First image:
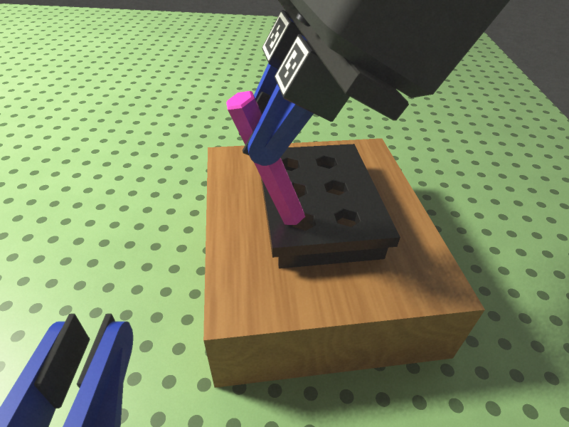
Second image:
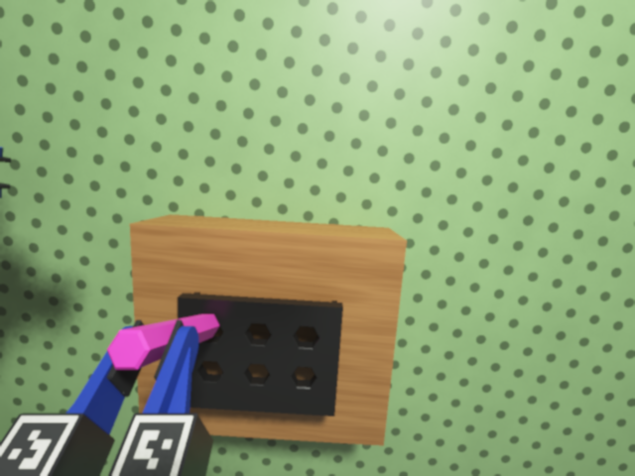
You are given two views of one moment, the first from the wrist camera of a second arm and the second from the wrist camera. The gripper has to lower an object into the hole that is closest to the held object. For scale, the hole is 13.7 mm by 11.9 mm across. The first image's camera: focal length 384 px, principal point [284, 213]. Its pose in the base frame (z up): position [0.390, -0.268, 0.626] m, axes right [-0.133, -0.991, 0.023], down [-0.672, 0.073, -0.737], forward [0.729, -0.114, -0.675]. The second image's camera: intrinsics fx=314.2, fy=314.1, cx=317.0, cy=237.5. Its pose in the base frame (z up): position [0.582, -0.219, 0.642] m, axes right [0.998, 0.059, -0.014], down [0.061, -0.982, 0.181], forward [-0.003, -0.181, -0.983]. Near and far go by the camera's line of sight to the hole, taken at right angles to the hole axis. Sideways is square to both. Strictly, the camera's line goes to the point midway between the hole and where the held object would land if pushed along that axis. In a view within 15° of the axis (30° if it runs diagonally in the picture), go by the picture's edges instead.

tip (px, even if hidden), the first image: [294, 217]
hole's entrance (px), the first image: [303, 220]
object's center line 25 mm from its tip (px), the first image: [277, 181]
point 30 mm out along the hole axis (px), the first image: [307, 172]
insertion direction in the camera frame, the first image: [-0.02, 0.74, 0.68]
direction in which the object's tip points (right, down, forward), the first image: [0.32, 0.66, 0.68]
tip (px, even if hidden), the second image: [207, 325]
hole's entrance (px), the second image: [210, 331]
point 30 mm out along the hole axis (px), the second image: [185, 365]
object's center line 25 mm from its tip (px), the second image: [187, 331]
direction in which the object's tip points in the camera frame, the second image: [0.00, 0.17, 0.99]
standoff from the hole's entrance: 2.9 mm
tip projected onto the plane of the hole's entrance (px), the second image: [209, 322]
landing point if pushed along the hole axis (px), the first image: [293, 221]

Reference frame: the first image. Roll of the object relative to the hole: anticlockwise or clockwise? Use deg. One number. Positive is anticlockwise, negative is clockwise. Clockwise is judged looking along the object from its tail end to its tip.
3

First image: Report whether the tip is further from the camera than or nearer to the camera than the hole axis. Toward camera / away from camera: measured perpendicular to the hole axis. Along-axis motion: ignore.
nearer

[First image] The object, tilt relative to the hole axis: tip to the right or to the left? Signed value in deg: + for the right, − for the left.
20

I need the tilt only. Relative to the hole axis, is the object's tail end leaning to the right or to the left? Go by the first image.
left

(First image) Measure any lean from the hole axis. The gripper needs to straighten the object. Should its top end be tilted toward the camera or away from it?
away

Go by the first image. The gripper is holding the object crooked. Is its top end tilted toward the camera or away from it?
toward

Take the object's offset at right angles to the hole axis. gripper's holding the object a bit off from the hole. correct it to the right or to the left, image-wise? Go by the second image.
to the right
